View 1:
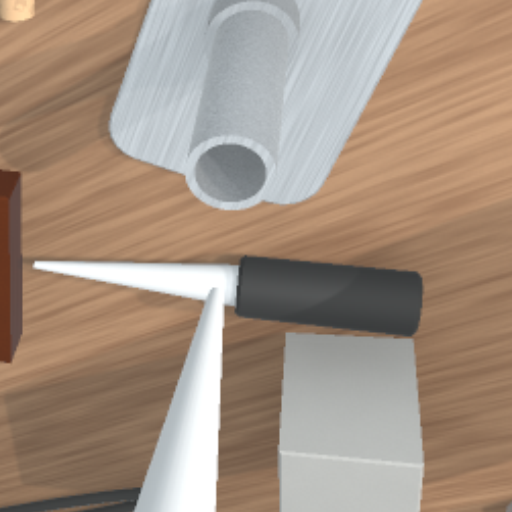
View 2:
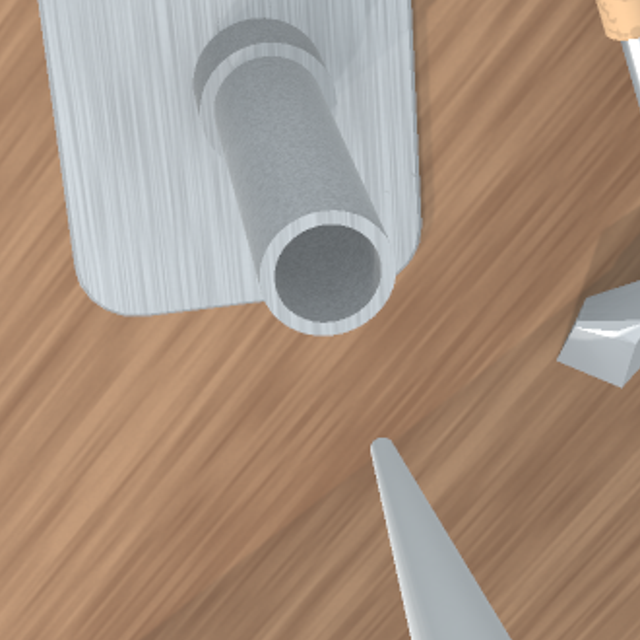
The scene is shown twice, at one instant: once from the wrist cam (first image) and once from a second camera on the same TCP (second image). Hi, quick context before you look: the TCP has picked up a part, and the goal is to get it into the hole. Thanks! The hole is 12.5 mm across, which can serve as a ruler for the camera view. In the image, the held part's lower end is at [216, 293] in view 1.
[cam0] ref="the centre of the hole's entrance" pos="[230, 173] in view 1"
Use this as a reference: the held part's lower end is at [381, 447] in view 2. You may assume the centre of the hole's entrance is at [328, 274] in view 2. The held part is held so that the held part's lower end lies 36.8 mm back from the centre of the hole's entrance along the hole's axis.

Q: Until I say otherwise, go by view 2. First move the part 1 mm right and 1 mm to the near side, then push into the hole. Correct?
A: Yes. It's already straight, so go ahead.
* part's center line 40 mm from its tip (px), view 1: [179, 491]
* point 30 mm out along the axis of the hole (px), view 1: [214, 271]
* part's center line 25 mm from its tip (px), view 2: [440, 595]
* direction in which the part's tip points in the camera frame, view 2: [-0.10, -0.38, 0.92]
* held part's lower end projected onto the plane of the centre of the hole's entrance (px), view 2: [324, 282]
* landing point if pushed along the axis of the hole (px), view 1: [235, 169]
